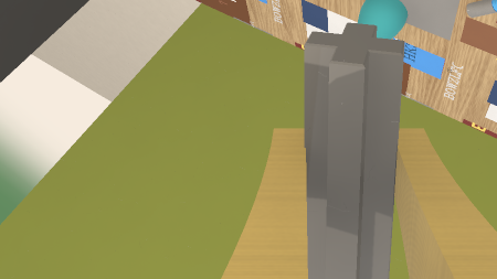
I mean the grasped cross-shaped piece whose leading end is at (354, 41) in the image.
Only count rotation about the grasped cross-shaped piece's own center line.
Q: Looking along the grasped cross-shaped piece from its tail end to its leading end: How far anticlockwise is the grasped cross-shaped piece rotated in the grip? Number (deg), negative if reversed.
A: +14

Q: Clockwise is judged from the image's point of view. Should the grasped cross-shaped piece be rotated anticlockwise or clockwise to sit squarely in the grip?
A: anticlockwise
